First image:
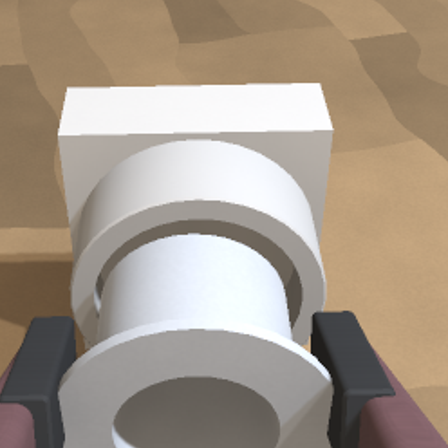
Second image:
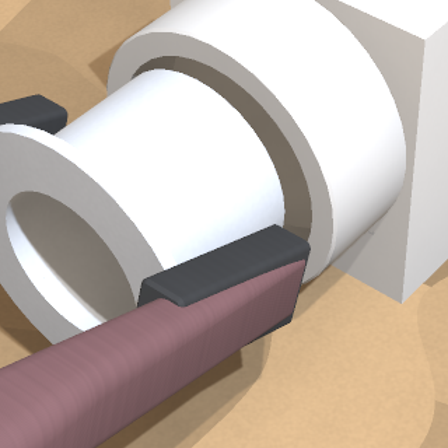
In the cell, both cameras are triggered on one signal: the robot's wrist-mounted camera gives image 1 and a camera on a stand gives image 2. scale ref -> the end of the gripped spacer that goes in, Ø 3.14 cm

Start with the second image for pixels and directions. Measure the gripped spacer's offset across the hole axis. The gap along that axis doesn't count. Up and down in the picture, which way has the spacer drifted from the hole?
Up
